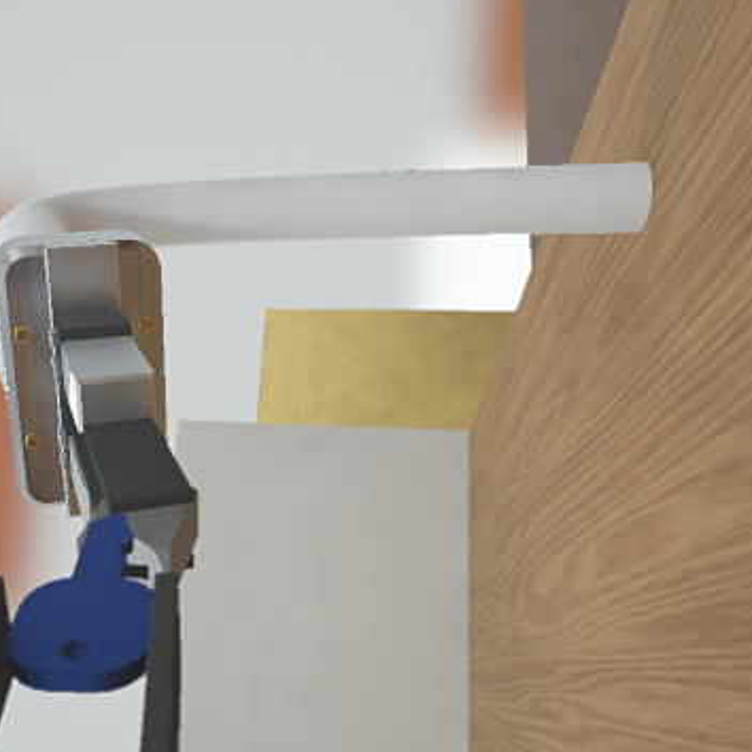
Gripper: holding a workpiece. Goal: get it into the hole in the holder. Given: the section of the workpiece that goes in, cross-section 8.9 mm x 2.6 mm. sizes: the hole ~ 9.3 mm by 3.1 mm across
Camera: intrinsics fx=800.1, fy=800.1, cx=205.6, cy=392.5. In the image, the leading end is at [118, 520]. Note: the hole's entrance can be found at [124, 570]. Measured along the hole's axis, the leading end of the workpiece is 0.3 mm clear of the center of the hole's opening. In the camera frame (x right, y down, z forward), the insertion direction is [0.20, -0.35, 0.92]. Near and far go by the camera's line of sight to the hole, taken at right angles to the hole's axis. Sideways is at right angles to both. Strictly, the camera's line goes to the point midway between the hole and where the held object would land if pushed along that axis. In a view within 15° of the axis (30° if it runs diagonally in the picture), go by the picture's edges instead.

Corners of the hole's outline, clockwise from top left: [99, 560], [148, 565], [149, 579], [100, 574]
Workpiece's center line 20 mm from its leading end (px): [97, 589]
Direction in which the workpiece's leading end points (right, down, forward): [0.06, -0.39, 0.92]
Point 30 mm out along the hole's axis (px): [66, 679]
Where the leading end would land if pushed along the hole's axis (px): [118, 519]
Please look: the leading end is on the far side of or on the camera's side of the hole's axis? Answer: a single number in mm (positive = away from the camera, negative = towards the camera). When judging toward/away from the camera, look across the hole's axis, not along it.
-9
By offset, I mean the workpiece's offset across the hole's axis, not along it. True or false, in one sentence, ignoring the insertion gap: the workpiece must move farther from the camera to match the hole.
True, it must move farther from the camera.
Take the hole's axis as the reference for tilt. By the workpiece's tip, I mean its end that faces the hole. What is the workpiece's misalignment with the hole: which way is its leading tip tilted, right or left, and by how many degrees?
Left, 8.1 degrees
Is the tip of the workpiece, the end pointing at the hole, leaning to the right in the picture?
No
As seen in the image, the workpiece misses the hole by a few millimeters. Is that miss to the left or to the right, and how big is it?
To the left, 5 mm
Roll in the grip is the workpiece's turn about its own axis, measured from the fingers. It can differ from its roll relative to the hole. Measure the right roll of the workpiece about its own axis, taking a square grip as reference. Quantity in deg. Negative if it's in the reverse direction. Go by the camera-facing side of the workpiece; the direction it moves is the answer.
0.0
